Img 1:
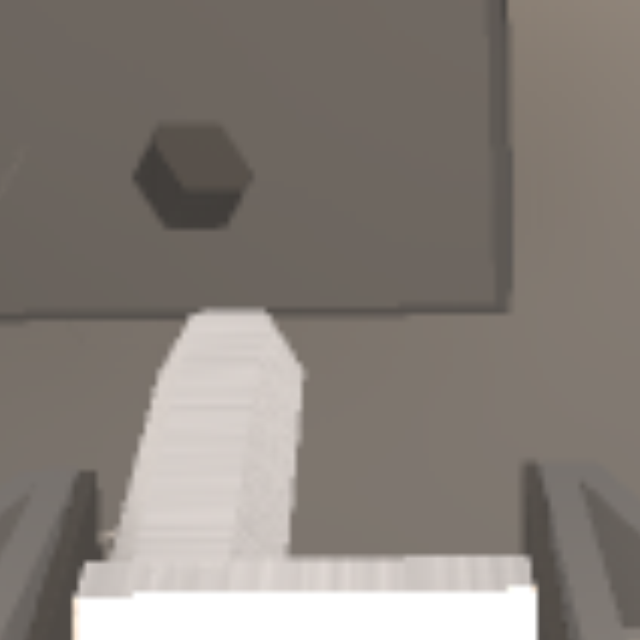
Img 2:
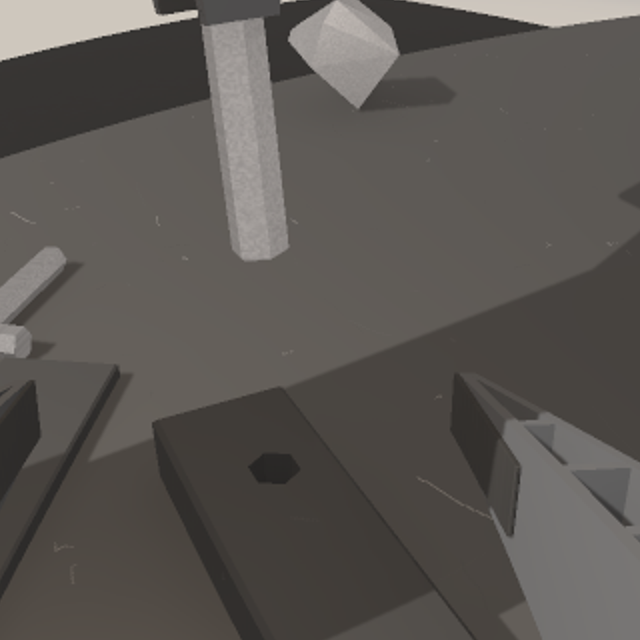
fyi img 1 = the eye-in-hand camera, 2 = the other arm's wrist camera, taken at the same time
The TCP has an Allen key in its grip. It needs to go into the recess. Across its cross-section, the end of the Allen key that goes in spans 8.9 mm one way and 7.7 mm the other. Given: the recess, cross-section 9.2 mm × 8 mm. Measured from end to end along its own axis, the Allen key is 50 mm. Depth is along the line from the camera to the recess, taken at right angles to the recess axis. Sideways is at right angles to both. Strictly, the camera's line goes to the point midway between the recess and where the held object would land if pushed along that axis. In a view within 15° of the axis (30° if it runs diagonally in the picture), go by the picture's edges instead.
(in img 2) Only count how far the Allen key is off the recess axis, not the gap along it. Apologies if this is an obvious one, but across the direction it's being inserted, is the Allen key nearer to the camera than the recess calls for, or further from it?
further

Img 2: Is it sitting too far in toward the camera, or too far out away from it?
Too far out away from it

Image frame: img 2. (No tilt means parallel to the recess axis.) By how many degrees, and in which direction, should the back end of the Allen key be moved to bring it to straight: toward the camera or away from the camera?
3°, toward the camera

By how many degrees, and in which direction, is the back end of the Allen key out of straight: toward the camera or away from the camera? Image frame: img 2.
3°, away from the camera

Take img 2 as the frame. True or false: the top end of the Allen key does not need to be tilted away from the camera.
True

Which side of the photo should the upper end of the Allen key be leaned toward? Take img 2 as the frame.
The right.

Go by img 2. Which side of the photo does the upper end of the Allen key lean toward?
The left.
